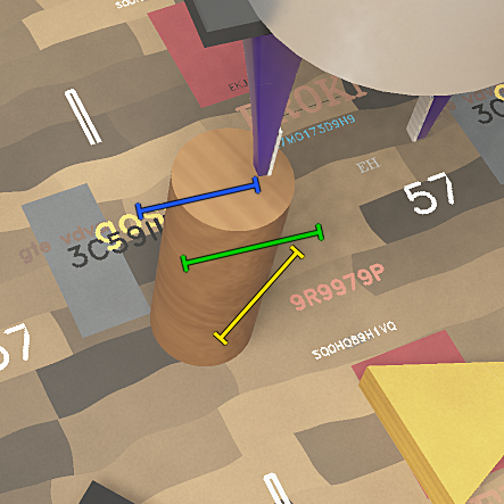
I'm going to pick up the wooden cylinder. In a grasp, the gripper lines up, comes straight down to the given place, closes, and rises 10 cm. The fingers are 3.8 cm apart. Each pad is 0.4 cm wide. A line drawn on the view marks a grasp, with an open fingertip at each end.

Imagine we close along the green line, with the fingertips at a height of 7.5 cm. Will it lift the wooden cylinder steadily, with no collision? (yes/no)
no
